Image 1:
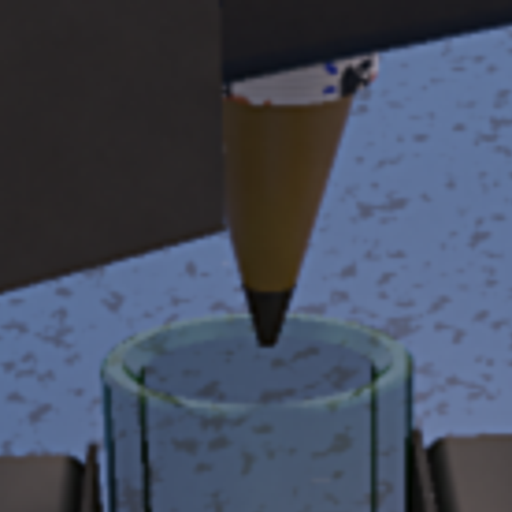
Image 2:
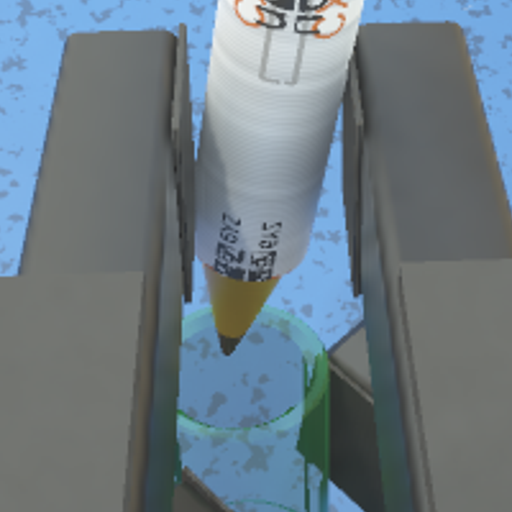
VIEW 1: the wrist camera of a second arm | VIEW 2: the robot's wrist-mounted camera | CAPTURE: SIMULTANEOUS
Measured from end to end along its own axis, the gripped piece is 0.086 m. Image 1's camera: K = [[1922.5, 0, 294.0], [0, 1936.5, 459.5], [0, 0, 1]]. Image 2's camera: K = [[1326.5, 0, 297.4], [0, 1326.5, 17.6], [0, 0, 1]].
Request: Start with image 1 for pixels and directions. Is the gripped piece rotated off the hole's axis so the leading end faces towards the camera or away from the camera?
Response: Away
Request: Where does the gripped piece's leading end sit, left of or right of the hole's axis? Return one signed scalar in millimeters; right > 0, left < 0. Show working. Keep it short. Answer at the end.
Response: Leading end at (267, 343), hole at (257, 357)
Gap along the axis ≈ 0.3 mm
Pushed straight in, it lands at (267, 347)
Its miss has a component of 10.1 px right
Scale that way ≈ 13.13 px/mm
Offset = 10.1 / 13.13 = 0.8 mm
Answer: 0.8
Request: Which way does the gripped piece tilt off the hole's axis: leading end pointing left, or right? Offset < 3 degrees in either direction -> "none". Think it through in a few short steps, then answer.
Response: Leading end at (267, 343)
10 mm back along its center line: (270, 223)
If it were straight, that would be at (265, 215)
The difference has a component of 4.8 px right
At about 13.45 px/mm, that's 4.8 / 13.45 = 0.4 mm
Its back end leans asin(0.4 / 10) = 2° that way, so its leading end points left
Answer: none
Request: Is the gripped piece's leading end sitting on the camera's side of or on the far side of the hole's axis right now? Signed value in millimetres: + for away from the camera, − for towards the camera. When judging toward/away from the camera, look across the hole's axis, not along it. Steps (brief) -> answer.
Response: Image 1: leading end at (267, 343), hole at (257, 357)
Image 2: leading end at (227, 351), hole at (236, 366)
Let g be the gap along the axis, d the offset away from image 1's camera, and s the offset to the right in image 1
s ≈ 0.8 mm
In image 1 it looks 1.1 mm out along the axis: 0.95 g + 0.32 d = 1.1
In image 2 it looks -1.1 mm across the axis (right is positive): -0.67 d + 0.74 s = -1.1
Solving: g = 0.3 mm, d = 2.5 mm
Answer: 2.5
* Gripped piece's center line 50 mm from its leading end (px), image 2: (281, 53)
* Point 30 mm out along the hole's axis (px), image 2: (227, 181)
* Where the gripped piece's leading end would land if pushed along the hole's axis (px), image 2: (227, 352)
